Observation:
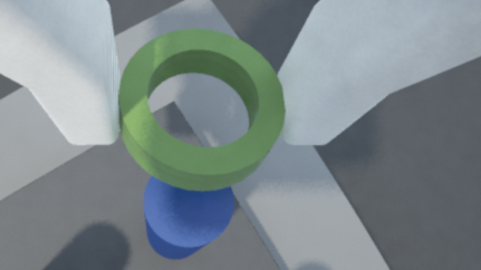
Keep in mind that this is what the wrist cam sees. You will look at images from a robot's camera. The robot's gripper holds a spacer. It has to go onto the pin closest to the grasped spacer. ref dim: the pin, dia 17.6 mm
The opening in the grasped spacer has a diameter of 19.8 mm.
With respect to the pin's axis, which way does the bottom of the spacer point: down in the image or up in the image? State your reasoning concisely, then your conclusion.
Bottom at [197, 117]
10 mm back along its center line: [205, 89]
If it were straight, that would be at [202, 98]
The difference has a component of 9.5 px up in the image
At about 5.5 px/mm, that's 9.5 / 5.5 = 1.7 mm
Its rear end leans asin(1.7 / 10) = 10° that way, so its bottom points down in the image
So: Down

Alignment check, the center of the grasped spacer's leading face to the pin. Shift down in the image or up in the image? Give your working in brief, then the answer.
Bottom at [197, 117], pin at [188, 201]
Gap along the axis ≈ 5.9 mm
Pushed straight on, it lands at [195, 126]
Its miss has a component of 75.1 px up in the image
Scale that way ≈ 5.0 px/mm
Offset = 75.1 / 5.0 = 15.0 mm
So: Down
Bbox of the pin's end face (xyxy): [143, 157, 233, 246]
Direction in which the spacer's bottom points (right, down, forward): [-0.06, 0.40, 0.91]
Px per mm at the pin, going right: 5.2
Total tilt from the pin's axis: 11°
